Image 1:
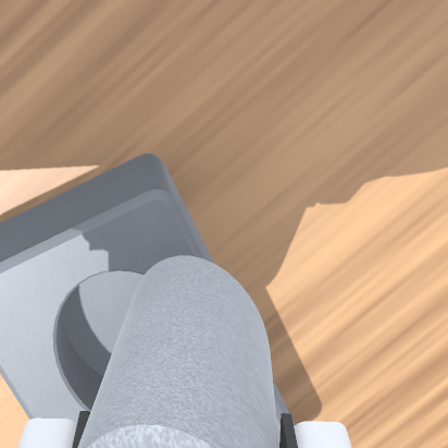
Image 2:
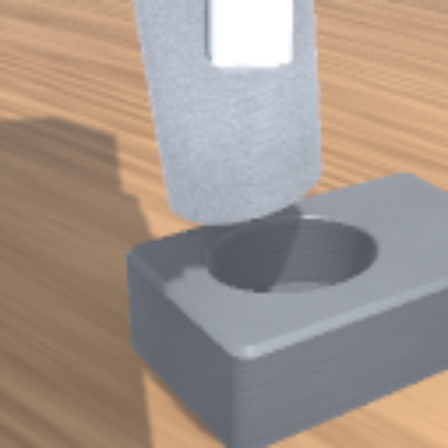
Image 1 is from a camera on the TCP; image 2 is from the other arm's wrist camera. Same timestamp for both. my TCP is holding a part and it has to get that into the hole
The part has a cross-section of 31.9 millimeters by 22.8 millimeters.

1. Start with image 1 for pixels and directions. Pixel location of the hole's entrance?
x=135, y=356

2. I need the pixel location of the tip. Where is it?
x=200, y=340

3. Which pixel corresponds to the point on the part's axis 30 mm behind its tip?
x=190, y=425

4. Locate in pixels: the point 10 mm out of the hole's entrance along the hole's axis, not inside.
x=139, y=387

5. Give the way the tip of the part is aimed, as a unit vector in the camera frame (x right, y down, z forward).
[0.07, -0.18, 0.98]

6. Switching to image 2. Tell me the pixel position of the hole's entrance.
x=293, y=251

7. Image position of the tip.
x=246, y=187

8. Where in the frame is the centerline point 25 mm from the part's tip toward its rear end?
x=234, y=76

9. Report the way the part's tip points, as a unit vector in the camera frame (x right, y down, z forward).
[0.09, 0.67, 0.74]

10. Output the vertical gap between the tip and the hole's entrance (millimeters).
8.9 mm

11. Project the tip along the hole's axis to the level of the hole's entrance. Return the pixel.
x=245, y=227

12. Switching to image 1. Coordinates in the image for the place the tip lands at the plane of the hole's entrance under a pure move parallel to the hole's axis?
x=193, y=315

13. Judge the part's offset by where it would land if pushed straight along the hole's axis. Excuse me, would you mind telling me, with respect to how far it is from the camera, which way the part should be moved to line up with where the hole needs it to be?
Farther from the camera

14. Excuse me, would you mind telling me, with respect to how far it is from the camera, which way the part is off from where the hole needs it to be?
Too near the camera

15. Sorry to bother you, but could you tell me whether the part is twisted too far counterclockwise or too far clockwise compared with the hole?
Clockwise

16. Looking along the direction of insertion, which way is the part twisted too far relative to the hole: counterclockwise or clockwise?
clockwise

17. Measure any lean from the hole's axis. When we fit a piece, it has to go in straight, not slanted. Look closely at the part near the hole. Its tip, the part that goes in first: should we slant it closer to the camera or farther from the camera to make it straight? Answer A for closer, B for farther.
A

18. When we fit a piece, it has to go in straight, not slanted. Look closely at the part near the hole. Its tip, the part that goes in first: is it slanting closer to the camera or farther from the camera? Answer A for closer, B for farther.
B
